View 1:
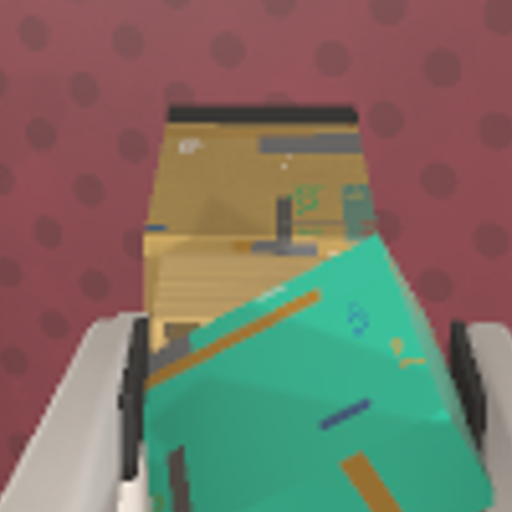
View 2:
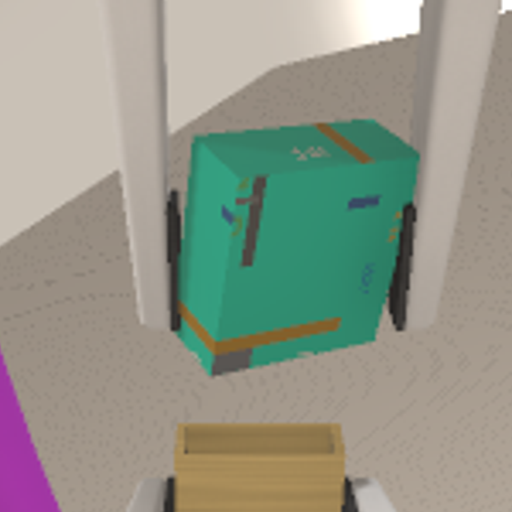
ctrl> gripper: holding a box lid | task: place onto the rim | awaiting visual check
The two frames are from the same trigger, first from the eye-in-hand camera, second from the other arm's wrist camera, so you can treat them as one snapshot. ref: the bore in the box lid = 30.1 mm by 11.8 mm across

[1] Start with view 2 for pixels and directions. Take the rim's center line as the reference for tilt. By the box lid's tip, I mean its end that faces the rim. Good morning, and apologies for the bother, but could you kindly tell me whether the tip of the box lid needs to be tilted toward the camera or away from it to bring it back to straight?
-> Toward

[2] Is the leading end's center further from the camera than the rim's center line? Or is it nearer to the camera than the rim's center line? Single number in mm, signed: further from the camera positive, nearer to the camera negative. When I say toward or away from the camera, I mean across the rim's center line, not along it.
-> 9.8

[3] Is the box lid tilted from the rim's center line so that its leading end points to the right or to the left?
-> Left

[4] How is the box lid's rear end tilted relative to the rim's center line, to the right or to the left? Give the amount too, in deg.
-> Right, 8°

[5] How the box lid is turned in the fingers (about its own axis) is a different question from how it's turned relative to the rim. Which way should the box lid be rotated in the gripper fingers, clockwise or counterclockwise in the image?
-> Clockwise

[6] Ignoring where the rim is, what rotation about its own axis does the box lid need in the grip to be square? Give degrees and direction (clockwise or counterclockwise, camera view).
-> 29° clockwise

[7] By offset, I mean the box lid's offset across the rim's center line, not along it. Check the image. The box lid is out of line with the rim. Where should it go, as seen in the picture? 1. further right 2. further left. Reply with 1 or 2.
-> 2

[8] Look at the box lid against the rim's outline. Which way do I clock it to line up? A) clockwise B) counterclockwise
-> A

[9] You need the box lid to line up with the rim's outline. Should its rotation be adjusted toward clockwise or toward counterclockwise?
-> It should be adjusted toward clockwise.
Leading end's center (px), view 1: [283, 338]
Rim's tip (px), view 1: [260, 355]
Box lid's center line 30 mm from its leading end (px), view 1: [323, 501]
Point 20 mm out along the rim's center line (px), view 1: [260, 431]
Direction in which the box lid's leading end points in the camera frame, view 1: [-0.15, -0.52, 0.84]
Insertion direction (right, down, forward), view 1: [-0.02, -0.40, 0.91]
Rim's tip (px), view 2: [259, 439]
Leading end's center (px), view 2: [274, 336]
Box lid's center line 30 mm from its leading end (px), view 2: [305, 172]
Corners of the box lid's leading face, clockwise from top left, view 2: [171, 330], [330, 300], [374, 342], [210, 378]
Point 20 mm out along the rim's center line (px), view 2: [261, 333]
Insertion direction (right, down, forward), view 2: [0.00, 0.84, 0.54]
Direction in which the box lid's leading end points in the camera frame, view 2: [-0.13, 0.75, 0.65]
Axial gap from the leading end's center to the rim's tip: 14.6 mm
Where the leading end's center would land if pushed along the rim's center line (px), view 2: [272, 410]
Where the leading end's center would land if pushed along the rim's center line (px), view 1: [281, 288]
